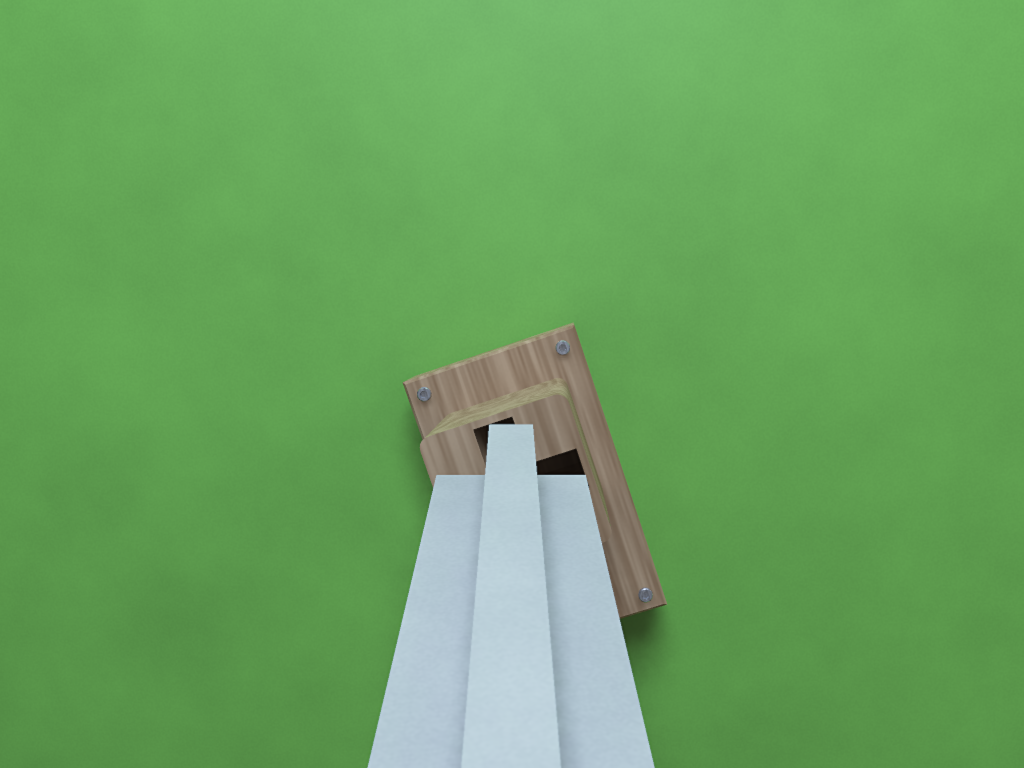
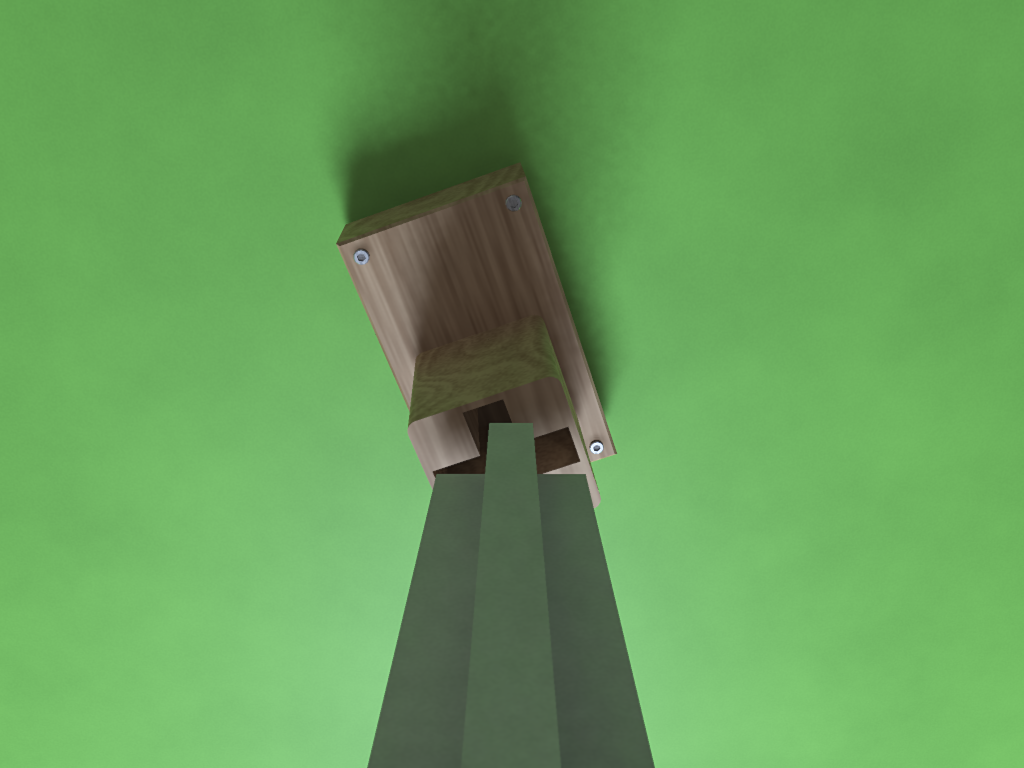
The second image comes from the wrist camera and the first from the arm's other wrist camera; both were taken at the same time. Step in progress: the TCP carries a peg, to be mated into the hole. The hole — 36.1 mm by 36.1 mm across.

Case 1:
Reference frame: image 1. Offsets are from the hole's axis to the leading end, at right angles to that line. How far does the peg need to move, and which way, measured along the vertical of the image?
1.2 mm toward the bottom

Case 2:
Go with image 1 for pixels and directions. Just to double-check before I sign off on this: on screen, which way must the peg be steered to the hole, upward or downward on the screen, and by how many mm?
Downward, 1.2 mm

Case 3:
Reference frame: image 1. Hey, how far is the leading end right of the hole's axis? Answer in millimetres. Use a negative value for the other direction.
-0.5

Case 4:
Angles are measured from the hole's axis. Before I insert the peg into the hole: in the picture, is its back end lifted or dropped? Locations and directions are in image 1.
Dropped

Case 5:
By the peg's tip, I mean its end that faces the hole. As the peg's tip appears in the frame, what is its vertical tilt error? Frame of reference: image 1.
Tip tilted up

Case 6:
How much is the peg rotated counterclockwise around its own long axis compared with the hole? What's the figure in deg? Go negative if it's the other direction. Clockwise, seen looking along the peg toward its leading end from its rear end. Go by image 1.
-19

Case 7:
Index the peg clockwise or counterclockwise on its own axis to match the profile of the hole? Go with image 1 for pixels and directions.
counterclockwise
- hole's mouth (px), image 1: (515, 489)
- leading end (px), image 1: (511, 495)
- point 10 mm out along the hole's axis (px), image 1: (513, 498)
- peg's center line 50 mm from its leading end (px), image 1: (511, 598)
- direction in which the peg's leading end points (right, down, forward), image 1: [0.00, -0.26, 0.97]
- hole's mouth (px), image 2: (506, 466)
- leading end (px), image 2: (511, 494)
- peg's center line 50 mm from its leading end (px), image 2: (511, 596)
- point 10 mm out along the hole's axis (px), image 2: (508, 486)
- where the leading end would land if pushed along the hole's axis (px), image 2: (508, 470)
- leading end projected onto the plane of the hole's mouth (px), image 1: (513, 484)

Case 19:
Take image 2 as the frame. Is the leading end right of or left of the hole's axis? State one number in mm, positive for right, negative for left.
+0.3
